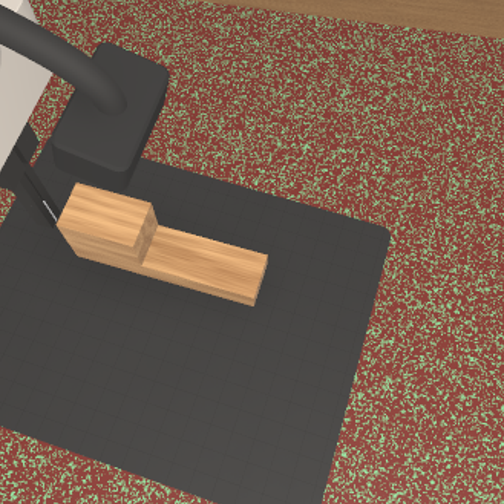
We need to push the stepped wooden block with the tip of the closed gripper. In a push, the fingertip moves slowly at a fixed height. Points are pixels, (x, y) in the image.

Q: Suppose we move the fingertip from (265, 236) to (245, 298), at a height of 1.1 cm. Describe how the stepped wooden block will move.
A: It slides, and turns clockwise by about 25° (seen from above).
